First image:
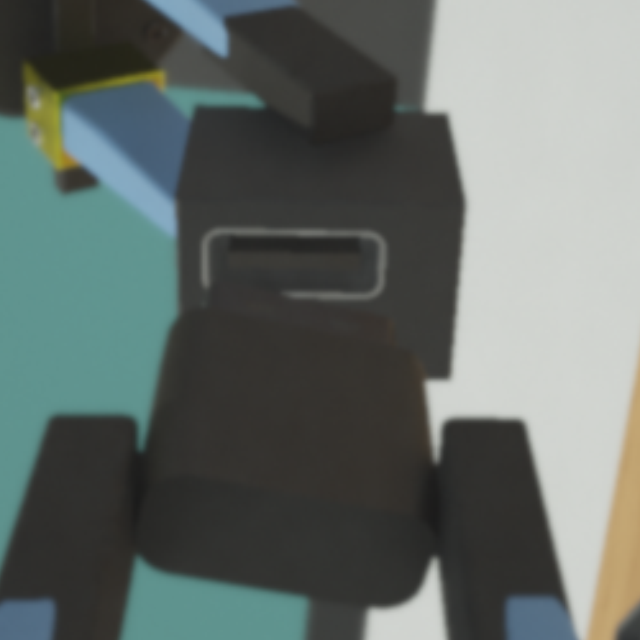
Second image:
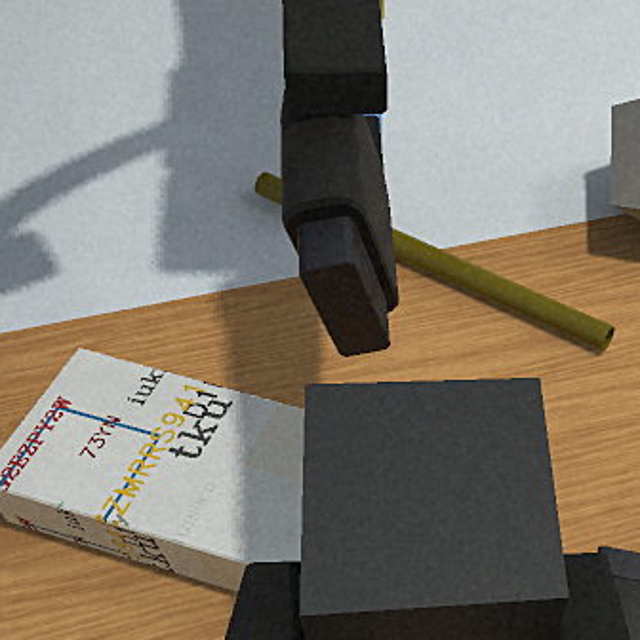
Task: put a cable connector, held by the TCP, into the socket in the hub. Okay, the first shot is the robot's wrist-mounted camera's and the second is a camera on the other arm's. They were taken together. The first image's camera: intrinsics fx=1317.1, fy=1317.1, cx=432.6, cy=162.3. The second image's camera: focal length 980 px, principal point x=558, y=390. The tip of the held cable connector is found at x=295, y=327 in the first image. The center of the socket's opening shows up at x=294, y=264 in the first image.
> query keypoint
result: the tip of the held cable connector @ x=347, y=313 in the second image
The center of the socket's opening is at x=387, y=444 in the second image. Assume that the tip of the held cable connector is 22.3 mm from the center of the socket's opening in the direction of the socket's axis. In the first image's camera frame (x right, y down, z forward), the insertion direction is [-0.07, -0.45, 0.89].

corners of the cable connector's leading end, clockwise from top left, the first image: x=209, y=277, x=396, y=316, x=377, y=375, x=193, y=337
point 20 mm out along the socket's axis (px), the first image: x=290, y=353
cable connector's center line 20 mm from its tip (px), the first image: x=291, y=433
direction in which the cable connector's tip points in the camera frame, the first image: [-0.08, -0.41, 0.91]
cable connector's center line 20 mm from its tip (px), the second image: x=341, y=211
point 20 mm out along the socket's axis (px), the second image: x=384, y=323
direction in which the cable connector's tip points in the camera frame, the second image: [0.16, 0.83, -0.53]
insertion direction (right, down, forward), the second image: [0.12, 0.83, -0.54]
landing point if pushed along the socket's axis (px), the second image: x=348, y=447
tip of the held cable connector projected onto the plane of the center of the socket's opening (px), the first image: x=298, y=229
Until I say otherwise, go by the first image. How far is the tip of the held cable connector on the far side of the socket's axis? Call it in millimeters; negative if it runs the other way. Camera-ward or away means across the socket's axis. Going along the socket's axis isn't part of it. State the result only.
-5.2
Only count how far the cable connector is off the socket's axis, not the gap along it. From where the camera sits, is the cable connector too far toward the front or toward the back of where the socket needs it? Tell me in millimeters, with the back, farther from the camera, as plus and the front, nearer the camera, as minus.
-5.2 mm
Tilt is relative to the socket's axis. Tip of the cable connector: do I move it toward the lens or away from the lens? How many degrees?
Toward the lens, 3°
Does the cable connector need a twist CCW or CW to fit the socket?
It needs a 13° twist CCW.
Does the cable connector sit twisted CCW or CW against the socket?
It sits twisted 13° CW.
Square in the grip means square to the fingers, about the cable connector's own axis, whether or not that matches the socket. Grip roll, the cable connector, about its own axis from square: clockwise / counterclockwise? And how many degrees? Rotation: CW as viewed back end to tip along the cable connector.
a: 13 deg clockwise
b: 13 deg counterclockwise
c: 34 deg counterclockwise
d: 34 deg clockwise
a
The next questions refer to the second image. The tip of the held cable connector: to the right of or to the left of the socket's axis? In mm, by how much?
5.1 mm left
